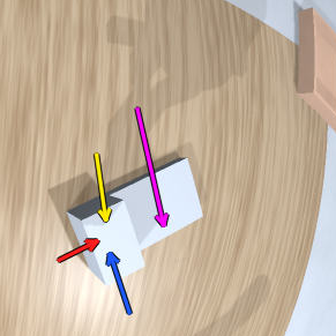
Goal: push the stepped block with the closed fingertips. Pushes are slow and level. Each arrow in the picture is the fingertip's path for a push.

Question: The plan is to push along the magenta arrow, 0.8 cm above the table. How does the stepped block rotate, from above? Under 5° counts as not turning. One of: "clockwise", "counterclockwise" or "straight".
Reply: clockwise
